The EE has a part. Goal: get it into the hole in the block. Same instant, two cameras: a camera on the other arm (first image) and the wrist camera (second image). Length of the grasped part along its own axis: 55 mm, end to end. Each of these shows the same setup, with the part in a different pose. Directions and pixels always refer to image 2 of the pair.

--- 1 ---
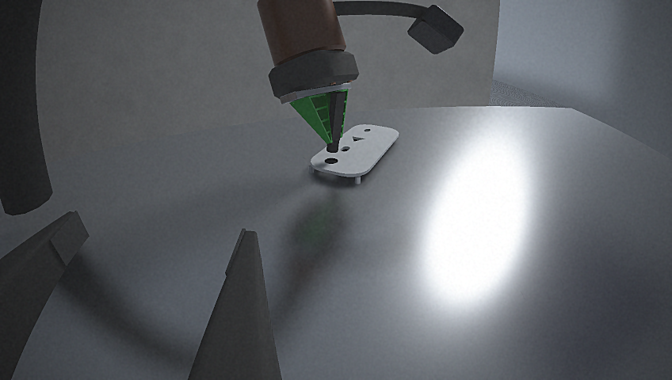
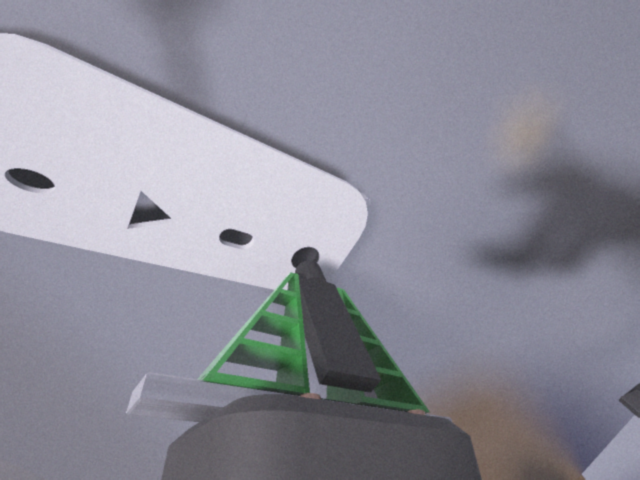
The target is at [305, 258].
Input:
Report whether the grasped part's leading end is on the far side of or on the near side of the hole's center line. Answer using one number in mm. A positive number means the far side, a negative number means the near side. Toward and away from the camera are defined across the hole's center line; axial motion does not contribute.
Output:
-1.6
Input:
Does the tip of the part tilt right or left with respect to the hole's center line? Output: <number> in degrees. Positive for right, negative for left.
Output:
1
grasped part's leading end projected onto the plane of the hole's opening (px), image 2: [301, 257]

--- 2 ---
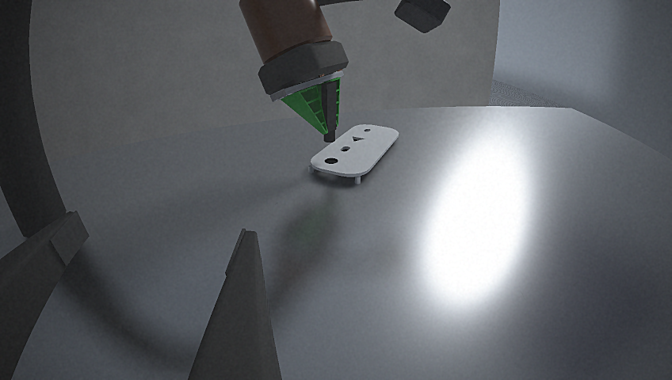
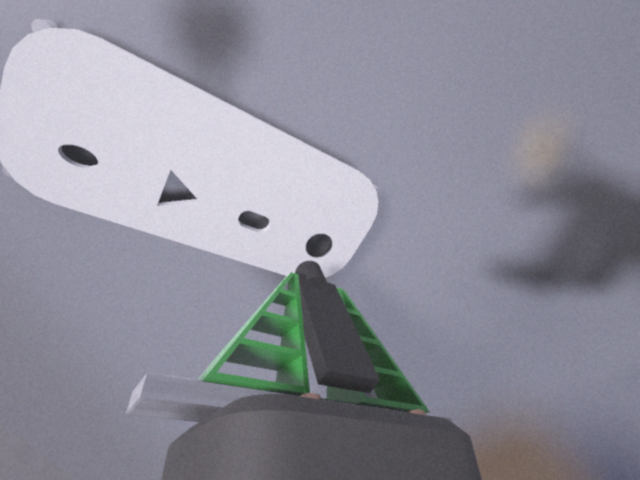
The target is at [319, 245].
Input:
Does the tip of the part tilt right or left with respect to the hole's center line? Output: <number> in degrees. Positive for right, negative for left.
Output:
0
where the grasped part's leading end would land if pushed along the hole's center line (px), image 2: [299, 250]

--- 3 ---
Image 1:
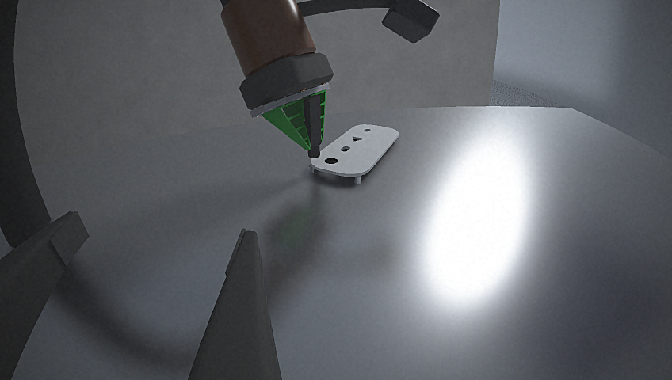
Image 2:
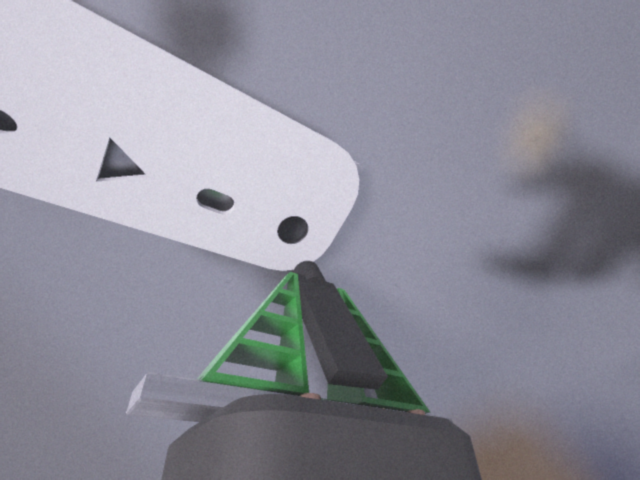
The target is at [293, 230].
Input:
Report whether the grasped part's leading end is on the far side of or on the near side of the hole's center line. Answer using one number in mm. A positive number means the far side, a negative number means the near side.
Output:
15.9
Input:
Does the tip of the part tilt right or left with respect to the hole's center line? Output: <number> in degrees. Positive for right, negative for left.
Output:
-2
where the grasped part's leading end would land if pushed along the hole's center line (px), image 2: [301, 261]

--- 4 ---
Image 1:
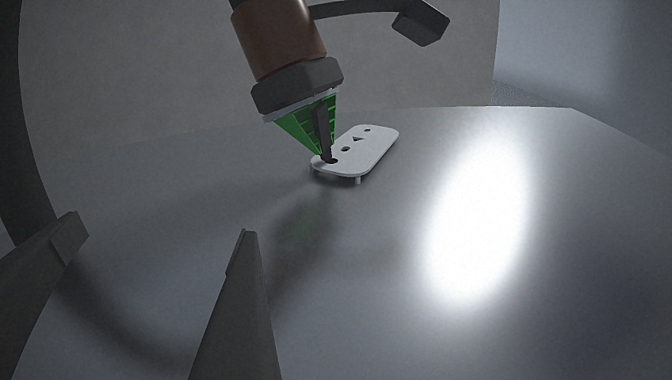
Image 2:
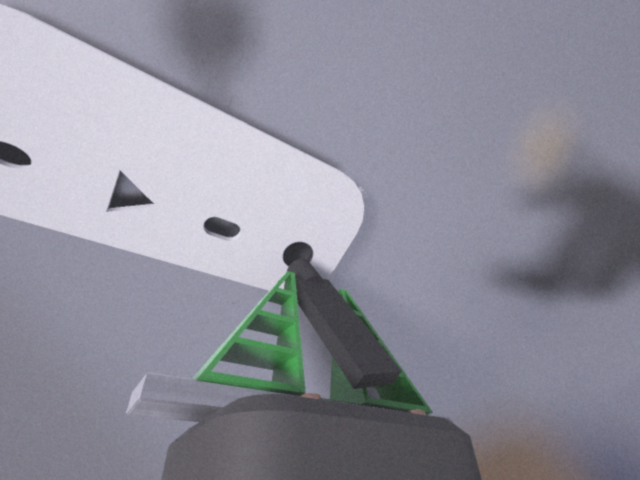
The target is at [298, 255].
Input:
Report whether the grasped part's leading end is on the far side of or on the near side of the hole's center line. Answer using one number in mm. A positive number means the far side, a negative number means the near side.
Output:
4.1
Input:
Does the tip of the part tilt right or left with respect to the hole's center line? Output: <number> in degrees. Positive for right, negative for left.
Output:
-12
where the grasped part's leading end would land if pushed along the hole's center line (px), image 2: [296, 264]

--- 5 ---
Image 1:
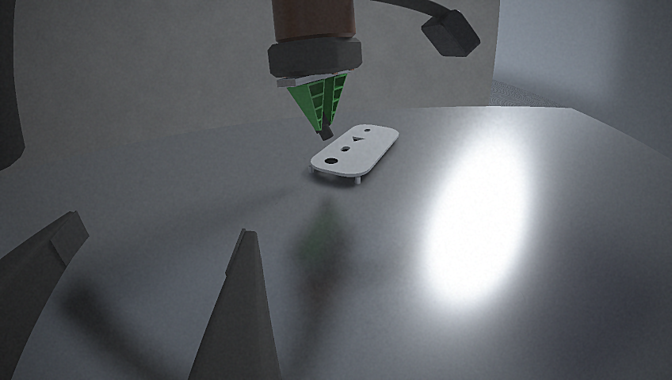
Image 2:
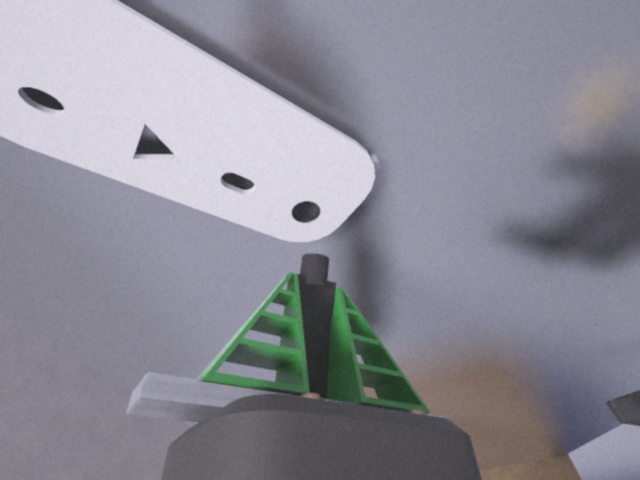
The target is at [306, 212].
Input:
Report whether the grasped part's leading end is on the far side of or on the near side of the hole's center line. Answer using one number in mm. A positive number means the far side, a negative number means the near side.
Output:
2.8
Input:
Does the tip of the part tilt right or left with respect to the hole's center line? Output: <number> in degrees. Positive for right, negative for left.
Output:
14
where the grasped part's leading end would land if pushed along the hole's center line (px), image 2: [309, 216]

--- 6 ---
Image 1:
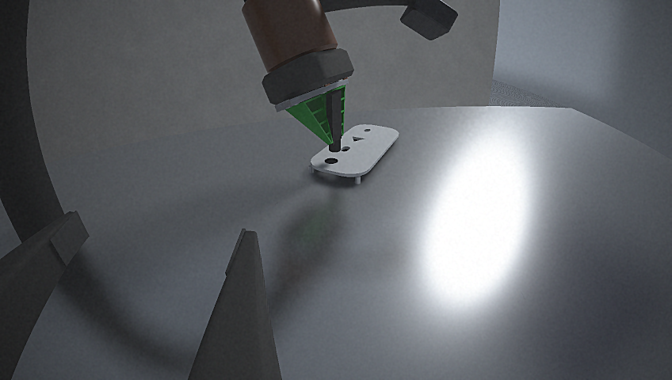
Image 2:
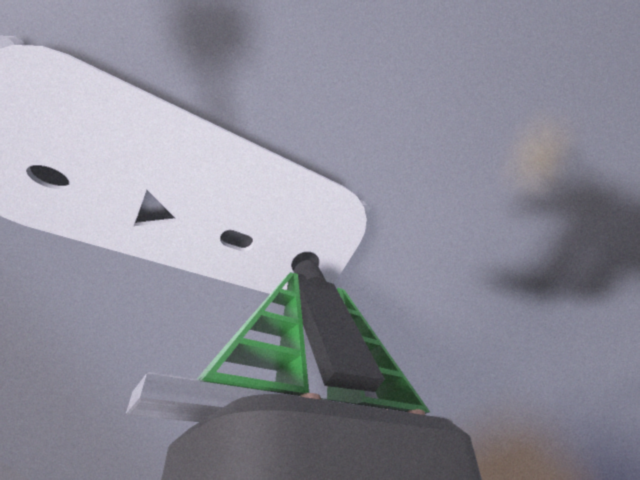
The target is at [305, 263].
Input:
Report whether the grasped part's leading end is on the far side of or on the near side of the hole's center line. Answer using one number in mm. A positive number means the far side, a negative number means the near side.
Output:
-3.9
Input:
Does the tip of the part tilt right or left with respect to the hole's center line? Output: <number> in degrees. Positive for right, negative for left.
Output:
-2
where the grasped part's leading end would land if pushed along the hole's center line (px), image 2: [301, 257]
